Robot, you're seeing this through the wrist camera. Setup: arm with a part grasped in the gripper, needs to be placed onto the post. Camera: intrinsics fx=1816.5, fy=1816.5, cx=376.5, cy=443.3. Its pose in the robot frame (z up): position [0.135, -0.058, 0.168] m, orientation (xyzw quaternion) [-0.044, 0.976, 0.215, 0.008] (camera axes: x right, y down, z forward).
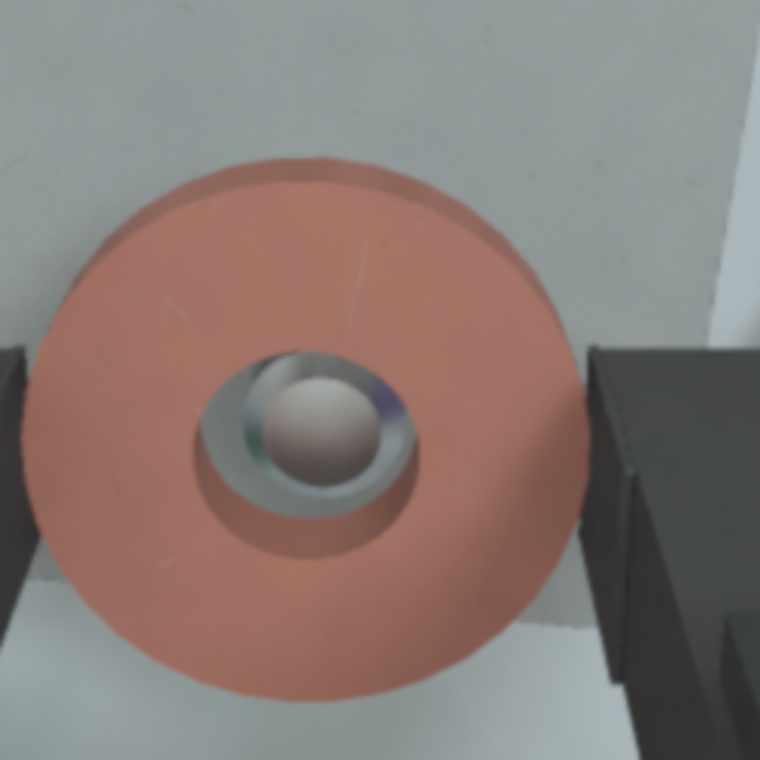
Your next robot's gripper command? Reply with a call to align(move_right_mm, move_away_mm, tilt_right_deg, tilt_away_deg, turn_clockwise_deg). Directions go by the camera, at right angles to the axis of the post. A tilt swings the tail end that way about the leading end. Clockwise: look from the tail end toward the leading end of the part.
align(1.2, 3.7, -2, 2, 0)
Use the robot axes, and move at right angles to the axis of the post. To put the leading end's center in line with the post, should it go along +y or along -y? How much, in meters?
0.0038 m +y
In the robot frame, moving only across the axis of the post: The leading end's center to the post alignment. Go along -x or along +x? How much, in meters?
0.0009 m -x
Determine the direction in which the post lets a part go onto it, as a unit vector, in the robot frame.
[0.00, 0.00, -1.00]
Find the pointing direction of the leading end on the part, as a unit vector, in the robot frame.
[0.04, 0.03, -1.00]
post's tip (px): [321, 433]
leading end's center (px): [309, 420]
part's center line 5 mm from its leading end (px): [307, 444]
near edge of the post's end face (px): [330, 379]
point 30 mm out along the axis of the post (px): [295, 610]
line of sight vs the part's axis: 23°
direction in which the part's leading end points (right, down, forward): [-0.01, -0.39, 0.92]
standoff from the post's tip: 0.0059 m
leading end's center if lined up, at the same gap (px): [317, 463]
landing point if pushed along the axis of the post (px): [313, 392]
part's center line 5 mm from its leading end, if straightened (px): [304, 446]
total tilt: 3°
